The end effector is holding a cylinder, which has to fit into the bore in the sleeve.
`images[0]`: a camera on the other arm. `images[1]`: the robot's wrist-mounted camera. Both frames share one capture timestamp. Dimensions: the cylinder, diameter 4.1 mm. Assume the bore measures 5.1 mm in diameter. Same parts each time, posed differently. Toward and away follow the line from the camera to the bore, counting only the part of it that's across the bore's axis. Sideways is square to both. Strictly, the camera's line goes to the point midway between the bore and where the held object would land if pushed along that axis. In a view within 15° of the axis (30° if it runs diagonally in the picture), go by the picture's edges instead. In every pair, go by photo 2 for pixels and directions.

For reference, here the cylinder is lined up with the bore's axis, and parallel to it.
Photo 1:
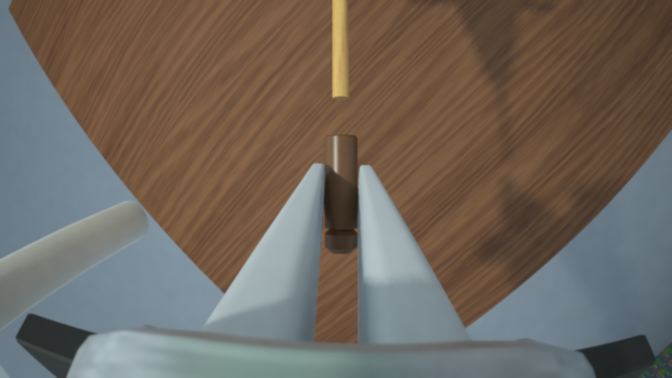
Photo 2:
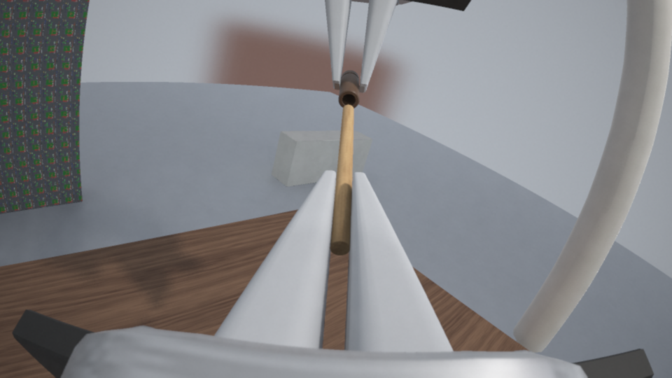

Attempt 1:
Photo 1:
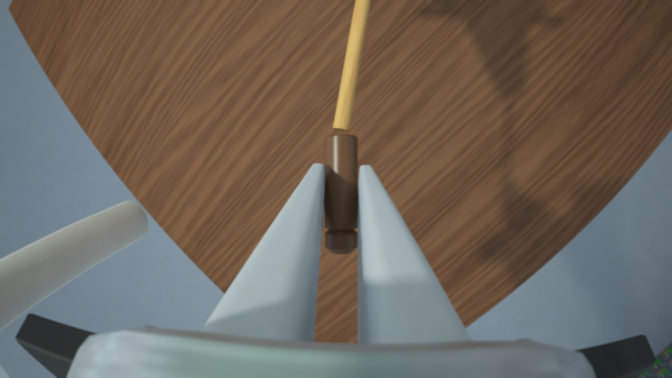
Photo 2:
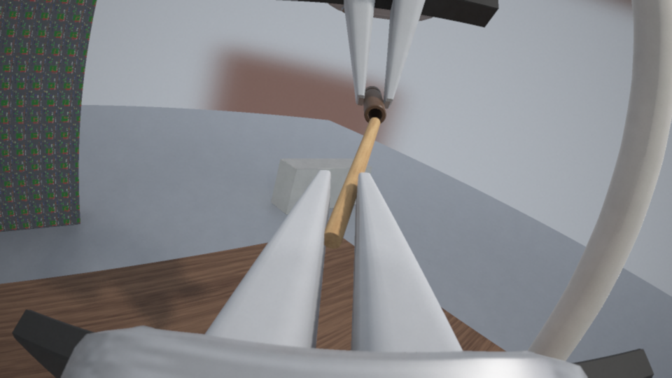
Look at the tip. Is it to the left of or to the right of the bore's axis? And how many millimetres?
1 mm left
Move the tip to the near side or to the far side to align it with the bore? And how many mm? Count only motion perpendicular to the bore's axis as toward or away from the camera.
2 mm to the near side
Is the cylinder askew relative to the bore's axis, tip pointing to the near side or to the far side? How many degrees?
2° to the far side
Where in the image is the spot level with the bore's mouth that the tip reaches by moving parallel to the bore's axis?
(374, 120)
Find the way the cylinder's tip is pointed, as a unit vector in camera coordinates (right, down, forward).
[0.22, -0.50, 0.84]

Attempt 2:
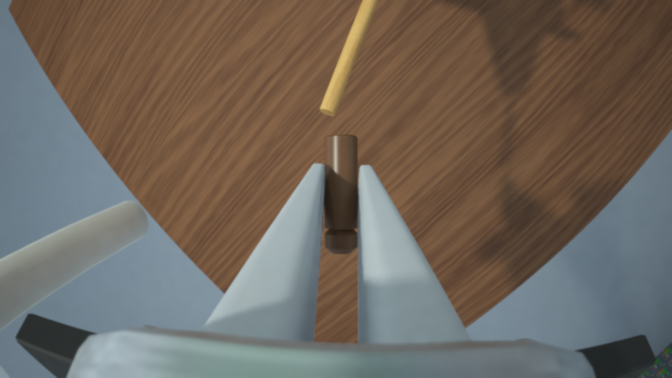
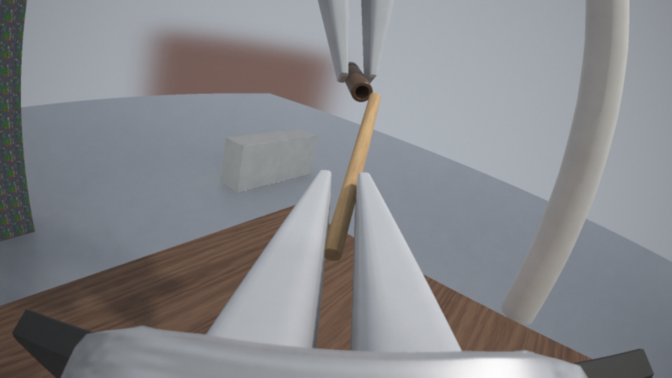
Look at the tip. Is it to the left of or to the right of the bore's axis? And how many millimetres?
3 mm right
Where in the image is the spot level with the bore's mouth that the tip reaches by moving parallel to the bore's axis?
(371, 91)
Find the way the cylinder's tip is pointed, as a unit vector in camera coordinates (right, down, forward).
[0.21, -0.66, 0.72]

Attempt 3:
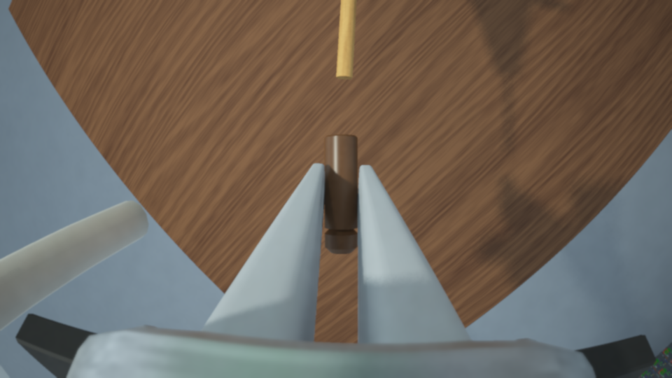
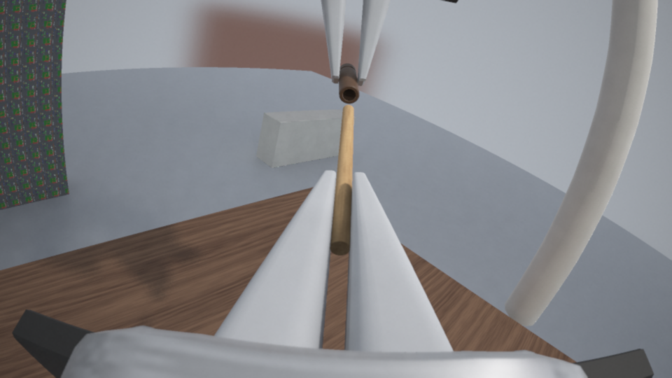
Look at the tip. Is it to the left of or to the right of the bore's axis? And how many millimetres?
1 mm left
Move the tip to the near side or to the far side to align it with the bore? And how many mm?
1 mm to the far side
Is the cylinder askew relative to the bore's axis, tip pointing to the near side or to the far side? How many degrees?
4° to the far side
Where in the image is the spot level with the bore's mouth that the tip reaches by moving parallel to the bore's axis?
(347, 93)
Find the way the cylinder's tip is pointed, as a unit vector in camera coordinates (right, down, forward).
[0.05, -0.58, 0.81]
